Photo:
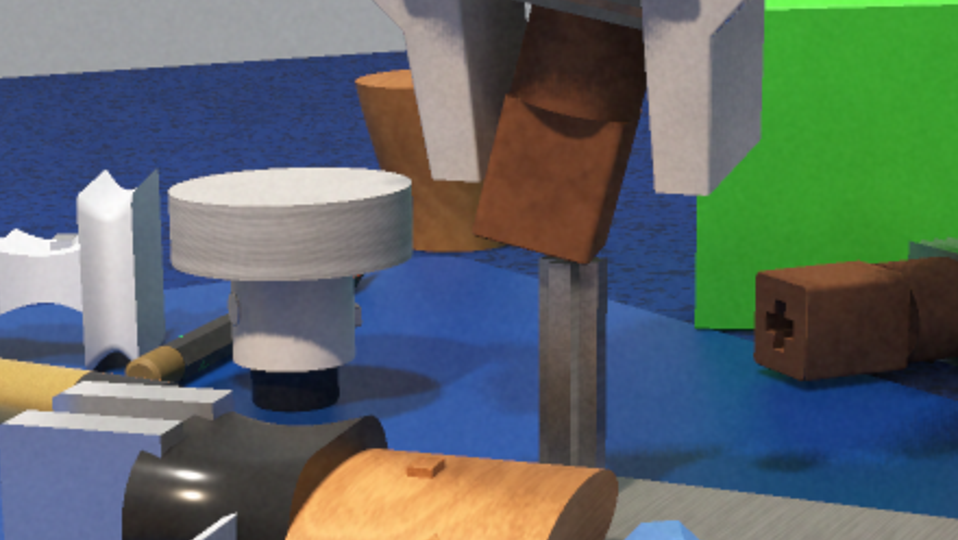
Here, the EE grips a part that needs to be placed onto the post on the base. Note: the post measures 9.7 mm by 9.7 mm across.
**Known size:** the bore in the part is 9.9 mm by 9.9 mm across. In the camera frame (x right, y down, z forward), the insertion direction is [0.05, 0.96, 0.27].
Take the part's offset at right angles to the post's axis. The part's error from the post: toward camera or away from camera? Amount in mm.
Away from camera, 3 mm.
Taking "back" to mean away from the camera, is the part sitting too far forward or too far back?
too far back
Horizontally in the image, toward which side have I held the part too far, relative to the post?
The left.
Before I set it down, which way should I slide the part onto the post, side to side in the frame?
Right
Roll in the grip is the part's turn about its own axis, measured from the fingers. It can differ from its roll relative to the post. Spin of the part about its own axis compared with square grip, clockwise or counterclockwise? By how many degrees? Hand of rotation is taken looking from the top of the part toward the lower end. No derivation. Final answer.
15 deg counterclockwise
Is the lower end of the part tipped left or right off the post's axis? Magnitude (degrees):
14 deg left
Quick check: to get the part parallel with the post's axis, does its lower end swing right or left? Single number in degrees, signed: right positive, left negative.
14
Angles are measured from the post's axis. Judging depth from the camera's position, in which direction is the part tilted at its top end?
Toward the camera's position
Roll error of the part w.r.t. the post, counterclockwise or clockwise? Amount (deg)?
15 deg counterclockwise
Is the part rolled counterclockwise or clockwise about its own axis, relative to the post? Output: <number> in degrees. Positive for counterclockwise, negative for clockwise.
15
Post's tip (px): (572, 258)
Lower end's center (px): (539, 239)
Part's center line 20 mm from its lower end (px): (571, 114)
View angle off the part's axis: 78 deg
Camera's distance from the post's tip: 36.0 cm
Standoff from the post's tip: 2 mm
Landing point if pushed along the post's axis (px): (539, 254)
